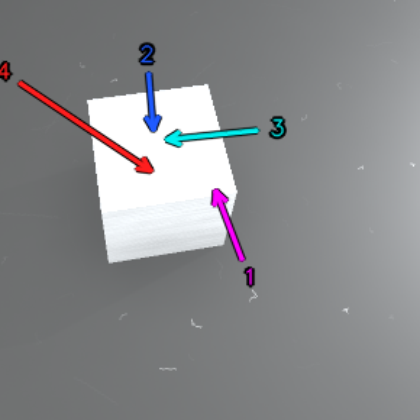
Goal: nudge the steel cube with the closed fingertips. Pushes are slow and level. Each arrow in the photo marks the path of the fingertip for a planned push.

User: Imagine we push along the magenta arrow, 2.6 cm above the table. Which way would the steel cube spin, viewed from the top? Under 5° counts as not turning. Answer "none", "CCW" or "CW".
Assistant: CCW
